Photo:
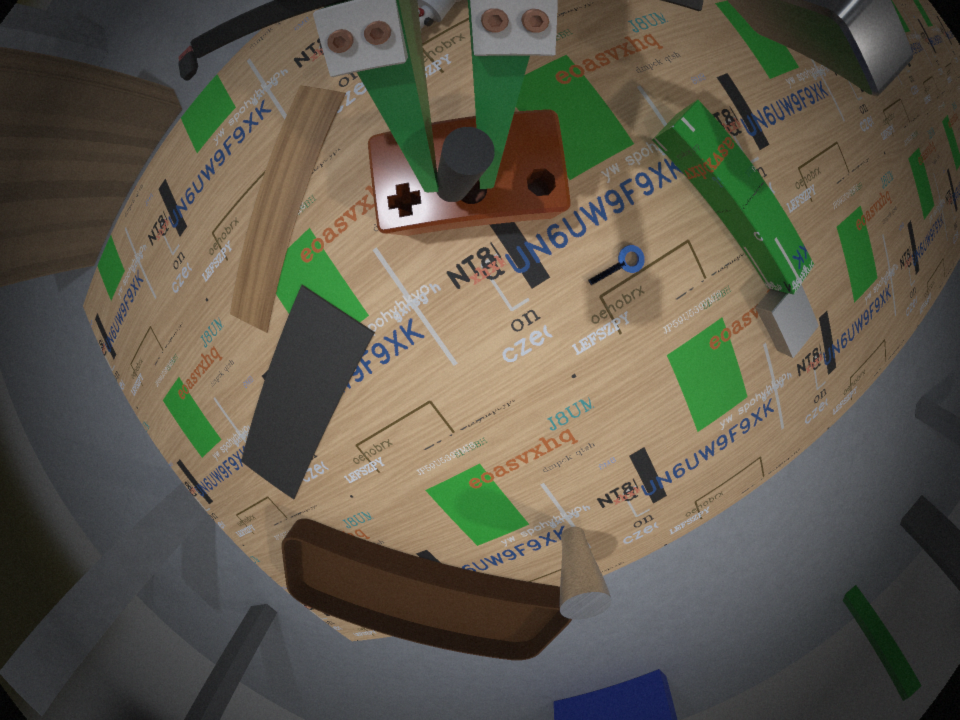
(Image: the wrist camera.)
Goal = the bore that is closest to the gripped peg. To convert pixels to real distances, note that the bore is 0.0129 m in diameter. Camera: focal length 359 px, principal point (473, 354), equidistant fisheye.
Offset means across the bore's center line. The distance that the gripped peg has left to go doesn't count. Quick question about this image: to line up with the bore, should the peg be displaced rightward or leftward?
It should be displaced rightward.

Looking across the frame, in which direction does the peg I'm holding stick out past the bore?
To the left.

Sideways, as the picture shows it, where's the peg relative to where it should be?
Too far left

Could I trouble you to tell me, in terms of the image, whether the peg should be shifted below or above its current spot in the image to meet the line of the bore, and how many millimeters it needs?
Above, 1.2 mm

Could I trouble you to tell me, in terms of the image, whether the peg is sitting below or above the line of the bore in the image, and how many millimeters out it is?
Below, 1.2 mm

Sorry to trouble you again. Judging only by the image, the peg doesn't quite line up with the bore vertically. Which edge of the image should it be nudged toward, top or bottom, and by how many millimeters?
Top, 1.2 mm

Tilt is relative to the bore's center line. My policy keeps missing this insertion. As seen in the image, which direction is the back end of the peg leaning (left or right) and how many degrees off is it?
Right, 12 degrees

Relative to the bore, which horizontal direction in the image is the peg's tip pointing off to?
Left

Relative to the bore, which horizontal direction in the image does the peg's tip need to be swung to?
Right
